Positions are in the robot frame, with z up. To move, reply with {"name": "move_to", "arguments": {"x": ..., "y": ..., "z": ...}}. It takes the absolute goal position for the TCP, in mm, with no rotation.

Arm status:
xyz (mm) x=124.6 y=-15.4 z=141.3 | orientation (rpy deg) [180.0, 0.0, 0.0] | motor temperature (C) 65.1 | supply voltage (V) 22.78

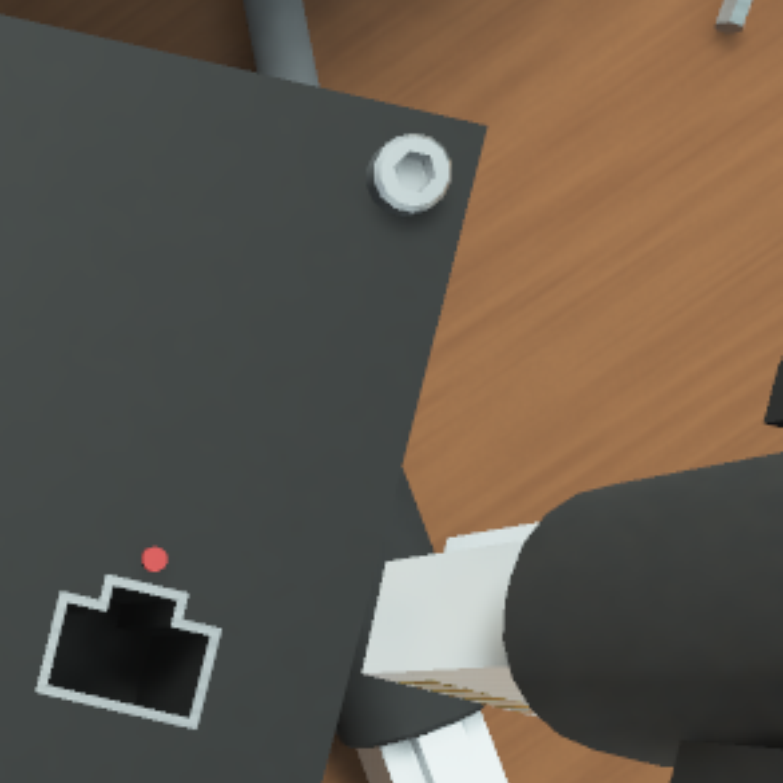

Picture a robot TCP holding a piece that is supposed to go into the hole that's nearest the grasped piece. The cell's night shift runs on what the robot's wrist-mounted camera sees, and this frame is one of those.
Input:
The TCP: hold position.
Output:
{"name": "move_to", "arguments": {"x": 124.6, "y": -15.4, "z": 141.3}}
